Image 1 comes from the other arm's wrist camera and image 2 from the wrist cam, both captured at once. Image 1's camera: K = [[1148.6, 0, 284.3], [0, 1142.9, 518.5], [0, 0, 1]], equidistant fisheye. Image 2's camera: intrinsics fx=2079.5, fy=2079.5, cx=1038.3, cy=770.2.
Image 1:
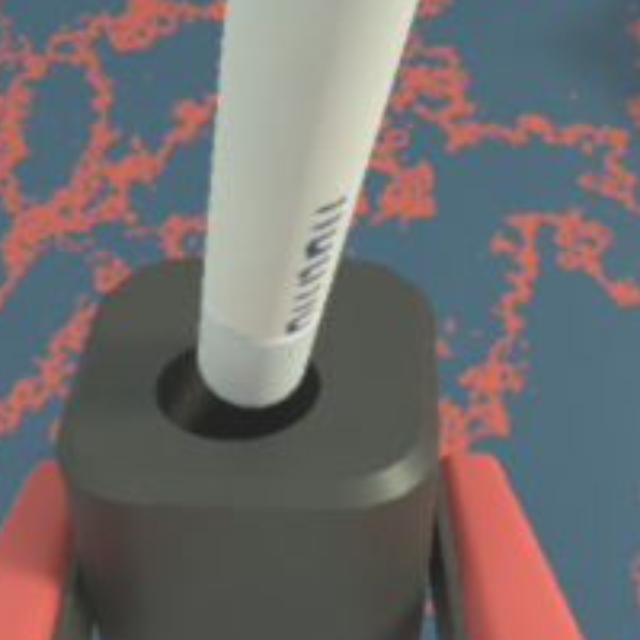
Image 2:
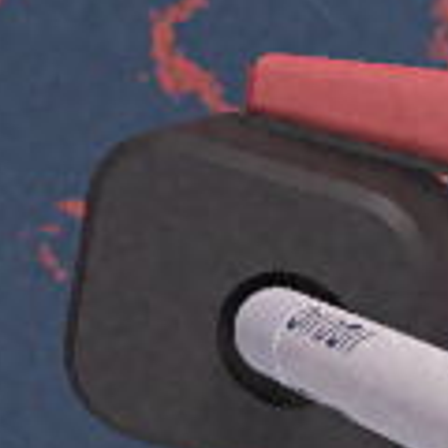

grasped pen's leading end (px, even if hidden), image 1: (251, 361)
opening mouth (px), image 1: (237, 385)
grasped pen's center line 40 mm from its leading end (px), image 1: (309, 54)
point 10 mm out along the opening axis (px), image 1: (230, 284)
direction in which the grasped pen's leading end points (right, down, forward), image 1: [-0.10, 0.25, 0.96]
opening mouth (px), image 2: (287, 340)
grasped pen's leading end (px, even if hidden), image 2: (276, 331)
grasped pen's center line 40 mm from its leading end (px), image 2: (423, 398)
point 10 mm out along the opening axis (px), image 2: (261, 359)
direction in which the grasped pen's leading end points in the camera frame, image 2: [-0.58, -0.30, 0.76]
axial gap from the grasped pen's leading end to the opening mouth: 2.0 mm
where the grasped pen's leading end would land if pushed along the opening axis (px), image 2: (281, 327)
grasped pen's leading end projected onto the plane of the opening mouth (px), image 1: (252, 380)
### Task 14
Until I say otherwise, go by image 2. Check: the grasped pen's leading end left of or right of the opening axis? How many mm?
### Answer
left, 0.4 mm
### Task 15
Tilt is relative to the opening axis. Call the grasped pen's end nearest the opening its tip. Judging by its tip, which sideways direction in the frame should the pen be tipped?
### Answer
Right
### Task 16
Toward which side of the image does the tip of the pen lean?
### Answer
Left
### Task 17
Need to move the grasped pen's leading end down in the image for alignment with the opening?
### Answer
yes
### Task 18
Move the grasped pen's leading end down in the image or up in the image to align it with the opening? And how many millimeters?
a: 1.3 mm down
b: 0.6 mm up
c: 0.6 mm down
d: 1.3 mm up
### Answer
a
